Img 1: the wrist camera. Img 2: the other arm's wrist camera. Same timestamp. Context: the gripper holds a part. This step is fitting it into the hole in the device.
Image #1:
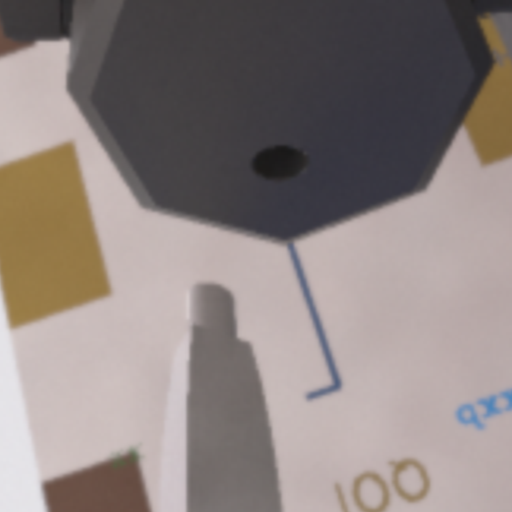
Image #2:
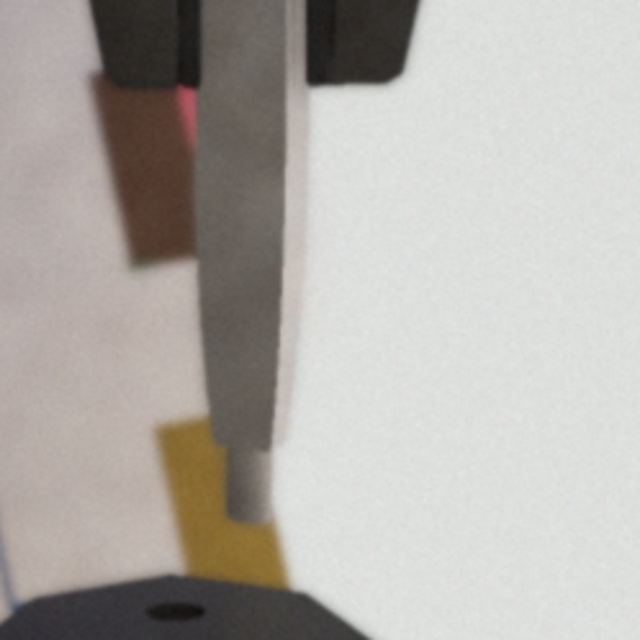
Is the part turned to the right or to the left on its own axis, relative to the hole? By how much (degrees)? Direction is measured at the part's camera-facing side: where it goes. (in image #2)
27.5° left
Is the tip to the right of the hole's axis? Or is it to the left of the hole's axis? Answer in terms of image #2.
Right
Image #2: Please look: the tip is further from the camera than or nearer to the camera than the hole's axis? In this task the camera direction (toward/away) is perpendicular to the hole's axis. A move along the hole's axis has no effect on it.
Further
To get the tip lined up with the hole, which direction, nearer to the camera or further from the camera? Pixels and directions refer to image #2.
Nearer
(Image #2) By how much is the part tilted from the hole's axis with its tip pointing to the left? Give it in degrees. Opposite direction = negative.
+0.4
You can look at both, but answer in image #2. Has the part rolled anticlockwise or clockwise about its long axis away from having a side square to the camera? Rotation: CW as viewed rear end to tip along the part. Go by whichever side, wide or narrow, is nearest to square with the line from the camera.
Clockwise
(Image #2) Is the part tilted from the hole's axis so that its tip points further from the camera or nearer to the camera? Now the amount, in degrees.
0.0°
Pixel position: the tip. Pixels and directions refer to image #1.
[210, 296]
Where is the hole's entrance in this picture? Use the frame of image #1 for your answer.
[280, 163]
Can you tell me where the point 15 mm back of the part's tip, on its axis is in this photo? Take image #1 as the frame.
[216, 427]
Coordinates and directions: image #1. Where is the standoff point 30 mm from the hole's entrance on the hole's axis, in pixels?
[315, 434]
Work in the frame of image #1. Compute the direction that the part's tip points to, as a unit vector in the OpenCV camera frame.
[-0.03, -0.61, 0.79]
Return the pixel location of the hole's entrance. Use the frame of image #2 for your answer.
[174, 611]
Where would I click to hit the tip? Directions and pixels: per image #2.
[249, 518]
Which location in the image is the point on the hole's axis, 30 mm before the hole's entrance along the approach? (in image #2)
[165, 188]
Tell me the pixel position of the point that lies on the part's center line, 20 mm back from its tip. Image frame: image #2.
[251, 268]
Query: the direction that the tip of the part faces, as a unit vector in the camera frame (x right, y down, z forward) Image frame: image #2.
[0.01, 0.95, 0.33]
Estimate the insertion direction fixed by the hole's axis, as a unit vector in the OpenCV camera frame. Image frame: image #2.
[0.02, 0.95, 0.33]
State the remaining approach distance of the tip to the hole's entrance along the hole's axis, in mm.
3.7 mm
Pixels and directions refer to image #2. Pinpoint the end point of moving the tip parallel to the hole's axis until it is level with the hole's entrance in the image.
[249, 560]
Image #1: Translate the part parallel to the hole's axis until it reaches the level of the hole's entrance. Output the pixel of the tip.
[209, 268]
